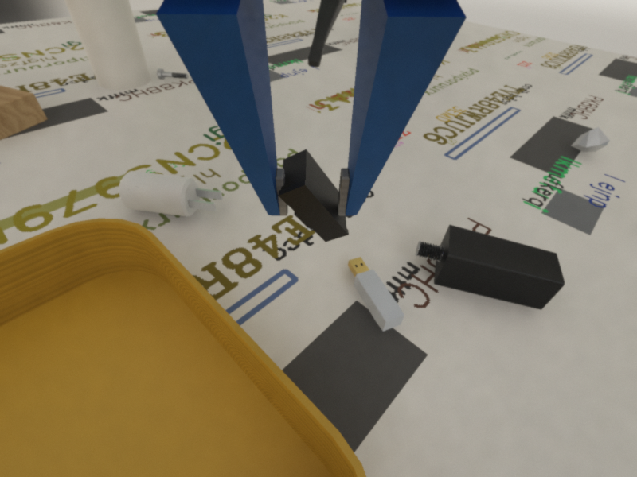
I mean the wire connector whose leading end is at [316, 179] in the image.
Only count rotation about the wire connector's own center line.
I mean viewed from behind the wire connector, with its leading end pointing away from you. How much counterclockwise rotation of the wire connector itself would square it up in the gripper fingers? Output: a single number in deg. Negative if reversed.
-30
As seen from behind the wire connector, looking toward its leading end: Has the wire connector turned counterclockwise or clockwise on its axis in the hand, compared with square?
Counterclockwise
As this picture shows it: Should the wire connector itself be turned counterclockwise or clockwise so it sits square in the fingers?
Clockwise
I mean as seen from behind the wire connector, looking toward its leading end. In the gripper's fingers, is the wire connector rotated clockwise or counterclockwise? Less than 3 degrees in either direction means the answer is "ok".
Counterclockwise
